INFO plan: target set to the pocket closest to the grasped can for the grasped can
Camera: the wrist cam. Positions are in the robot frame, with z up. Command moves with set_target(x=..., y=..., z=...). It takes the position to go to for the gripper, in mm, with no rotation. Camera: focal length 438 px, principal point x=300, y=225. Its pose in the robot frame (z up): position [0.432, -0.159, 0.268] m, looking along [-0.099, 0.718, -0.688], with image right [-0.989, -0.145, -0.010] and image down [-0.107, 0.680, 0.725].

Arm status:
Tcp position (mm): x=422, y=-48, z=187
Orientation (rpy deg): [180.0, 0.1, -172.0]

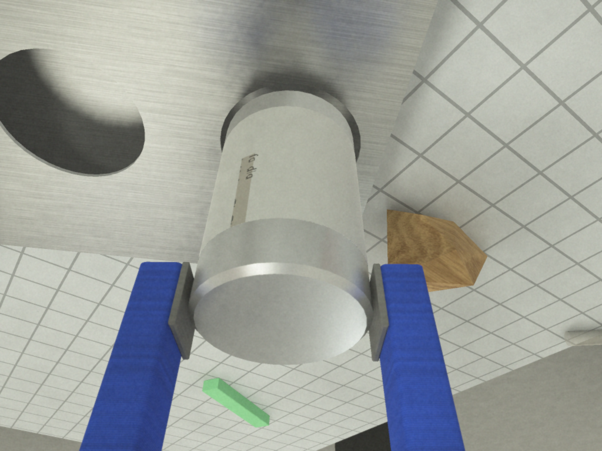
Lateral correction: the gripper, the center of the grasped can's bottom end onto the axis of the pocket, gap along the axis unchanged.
set_target(x=421, y=-41, z=187)

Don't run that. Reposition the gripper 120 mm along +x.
set_target(x=542, y=-48, z=187)
